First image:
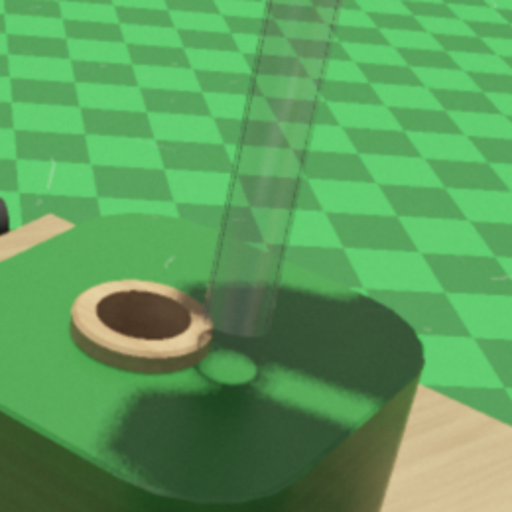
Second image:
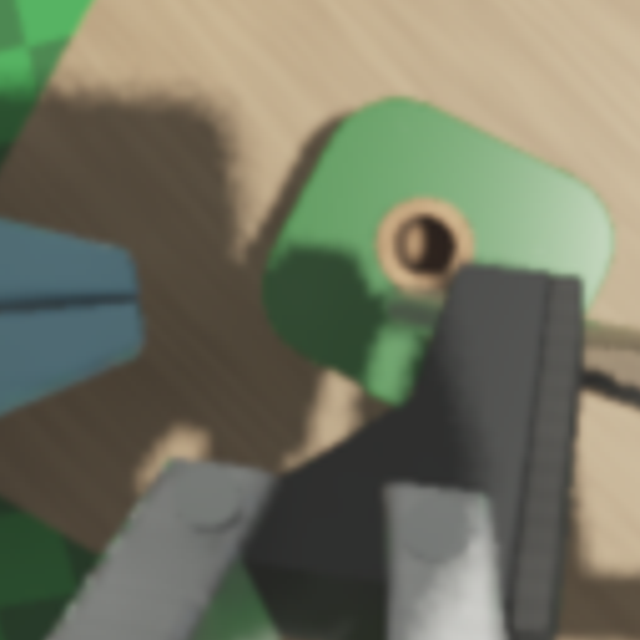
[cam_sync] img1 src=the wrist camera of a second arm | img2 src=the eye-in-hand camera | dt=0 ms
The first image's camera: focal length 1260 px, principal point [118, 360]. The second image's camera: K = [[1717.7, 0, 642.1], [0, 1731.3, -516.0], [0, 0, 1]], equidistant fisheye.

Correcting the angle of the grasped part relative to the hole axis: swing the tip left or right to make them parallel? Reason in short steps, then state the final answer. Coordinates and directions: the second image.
Tip at [410, 306]
50 mm back along its center line: [481, 327]
If it were straight, that would be at [376, 319]
The difference has a component of 104.1 px right
At about 9.25 px/mm, that's 104.1 / 9.25 = 11.3 mm
Its back end leans asin(11.3 / 50) = 13° that way, so its tip points left
So: right
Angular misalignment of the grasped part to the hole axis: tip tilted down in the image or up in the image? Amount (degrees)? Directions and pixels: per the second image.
1° up
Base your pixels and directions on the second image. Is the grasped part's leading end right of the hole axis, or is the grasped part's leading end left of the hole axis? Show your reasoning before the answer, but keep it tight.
Tip at [410, 306], hole at [424, 245]
Gap along the axis ≈ 2.0 mm
Pushed straight in, it lands at [411, 306]
Its miss has a component of 12.5 px left
Scale that way ≈ 7.27 px/mm
Offset = 12.5 / 7.27 = 1.7 mm
So: left
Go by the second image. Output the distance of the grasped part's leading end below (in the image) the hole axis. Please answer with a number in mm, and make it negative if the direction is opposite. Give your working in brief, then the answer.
Tip at [410, 306], hole at [424, 245]
Gap along the axis ≈ 2.0 mm
Pushed straight in, it lands at [411, 306]
Its miss has a component of 61.1 px down in the image
Scale that way ≈ 7.1 px/mm
Offset = 61.1 / 7.1 = 8.6 mm
So: +8.6
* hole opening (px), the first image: [143, 314]
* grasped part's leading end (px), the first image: [235, 324]
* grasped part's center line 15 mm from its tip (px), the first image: [269, 162]
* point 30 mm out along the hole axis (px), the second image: [408, 244]
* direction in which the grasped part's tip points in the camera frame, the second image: [-0.28, 0.40, 0.87]
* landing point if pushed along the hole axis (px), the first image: [231, 342]
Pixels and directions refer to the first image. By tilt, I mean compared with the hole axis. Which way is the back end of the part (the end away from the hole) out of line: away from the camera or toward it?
Away from the camera
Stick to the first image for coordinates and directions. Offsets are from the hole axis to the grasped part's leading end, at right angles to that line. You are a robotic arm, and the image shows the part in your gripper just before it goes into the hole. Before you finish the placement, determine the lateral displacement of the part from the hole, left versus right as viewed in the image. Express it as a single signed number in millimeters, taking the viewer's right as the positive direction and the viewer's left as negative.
+8.5 mm
